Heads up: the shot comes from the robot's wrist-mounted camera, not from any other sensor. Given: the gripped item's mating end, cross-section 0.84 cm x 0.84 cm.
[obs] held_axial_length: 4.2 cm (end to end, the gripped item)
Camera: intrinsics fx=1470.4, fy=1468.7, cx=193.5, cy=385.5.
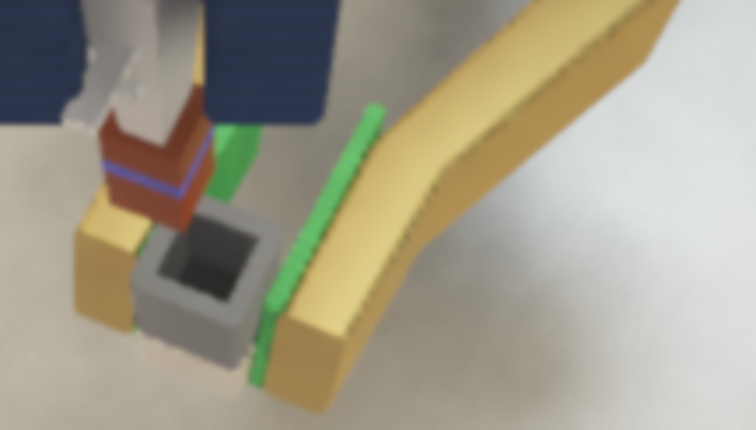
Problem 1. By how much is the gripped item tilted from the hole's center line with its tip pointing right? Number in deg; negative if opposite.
0
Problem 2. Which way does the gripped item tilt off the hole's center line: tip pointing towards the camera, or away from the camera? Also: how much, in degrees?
0°
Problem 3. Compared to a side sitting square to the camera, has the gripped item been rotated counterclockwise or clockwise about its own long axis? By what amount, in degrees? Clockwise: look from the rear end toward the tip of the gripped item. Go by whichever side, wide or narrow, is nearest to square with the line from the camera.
29° clockwise
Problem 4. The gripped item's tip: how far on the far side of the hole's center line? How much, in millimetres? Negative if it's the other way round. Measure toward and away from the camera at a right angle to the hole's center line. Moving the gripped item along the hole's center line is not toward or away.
2.4
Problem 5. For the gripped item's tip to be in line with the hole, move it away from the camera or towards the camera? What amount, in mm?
2.4 mm towards
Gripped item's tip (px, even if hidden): (162, 187)
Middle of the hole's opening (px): (207, 255)
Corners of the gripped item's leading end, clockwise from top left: (144, 143), (213, 170), (182, 233), (111, 205)
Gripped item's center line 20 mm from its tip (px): (153, 82)
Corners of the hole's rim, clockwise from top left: (187, 209), (258, 237), (226, 302), (154, 273)
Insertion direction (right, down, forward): [0.02, 0.35, 0.94]
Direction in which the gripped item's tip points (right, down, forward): [0.02, 0.35, 0.94]
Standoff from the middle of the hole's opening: 11.7 mm
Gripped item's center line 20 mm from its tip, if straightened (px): (153, 82)
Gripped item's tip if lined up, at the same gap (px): (205, 205)
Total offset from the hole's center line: 4.9 mm
